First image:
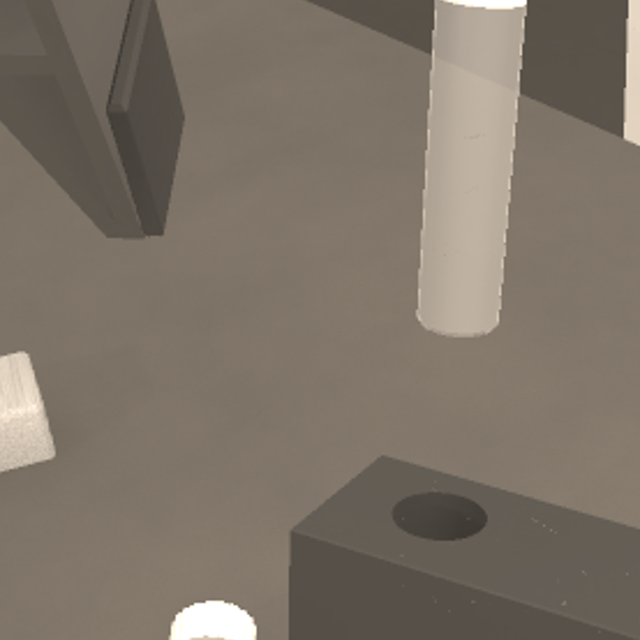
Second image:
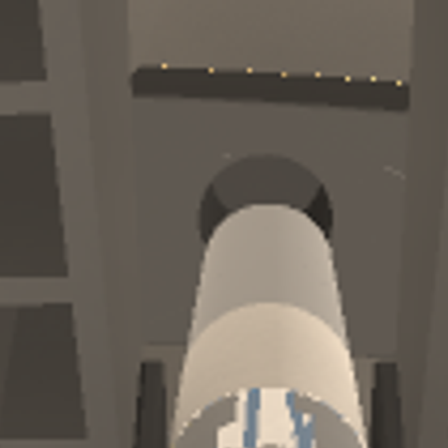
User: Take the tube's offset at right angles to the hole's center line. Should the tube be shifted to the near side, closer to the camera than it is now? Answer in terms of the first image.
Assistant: Yes
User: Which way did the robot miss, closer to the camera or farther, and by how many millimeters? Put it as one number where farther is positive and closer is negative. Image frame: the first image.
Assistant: +1 mm
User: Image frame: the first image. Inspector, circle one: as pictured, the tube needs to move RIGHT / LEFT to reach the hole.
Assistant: Left
